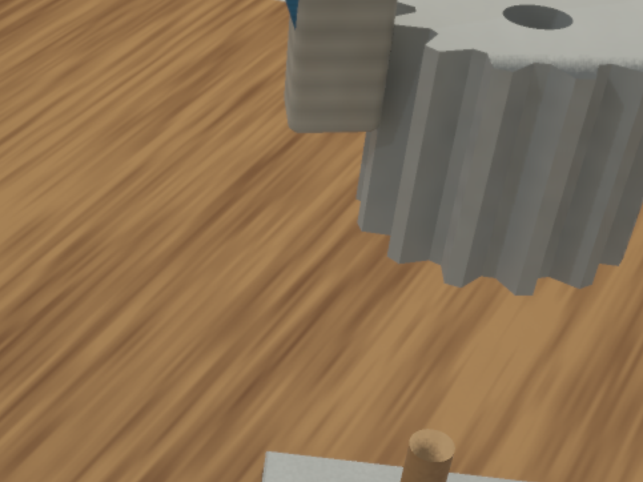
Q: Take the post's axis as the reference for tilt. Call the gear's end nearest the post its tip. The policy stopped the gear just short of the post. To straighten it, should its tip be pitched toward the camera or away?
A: Its tip should be pitched away from the camera.
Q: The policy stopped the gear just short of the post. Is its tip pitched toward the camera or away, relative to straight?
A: Its tip is pitched toward the camera.
